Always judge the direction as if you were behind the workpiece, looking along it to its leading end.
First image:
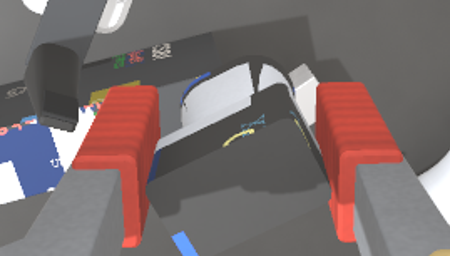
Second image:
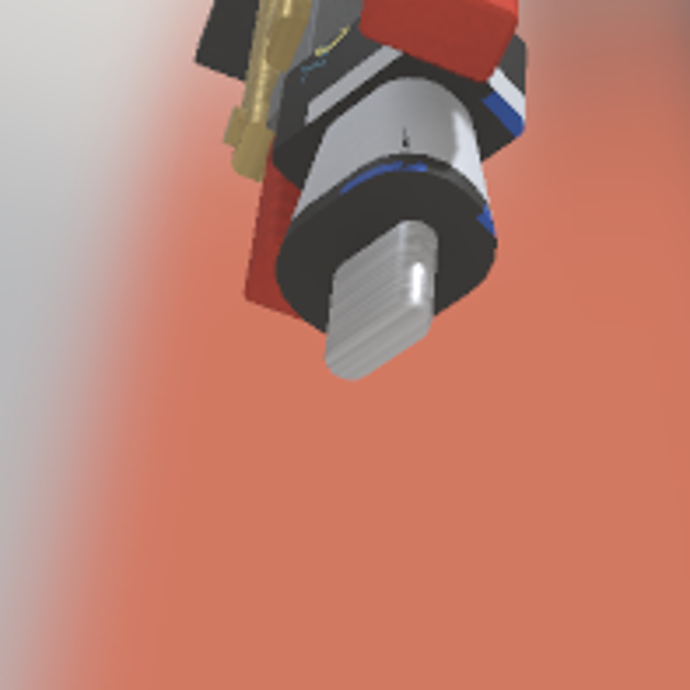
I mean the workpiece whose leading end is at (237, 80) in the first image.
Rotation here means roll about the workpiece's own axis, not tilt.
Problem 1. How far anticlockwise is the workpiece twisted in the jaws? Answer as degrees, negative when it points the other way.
26.3

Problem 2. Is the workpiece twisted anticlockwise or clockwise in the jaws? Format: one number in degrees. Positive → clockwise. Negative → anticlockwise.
-26.3
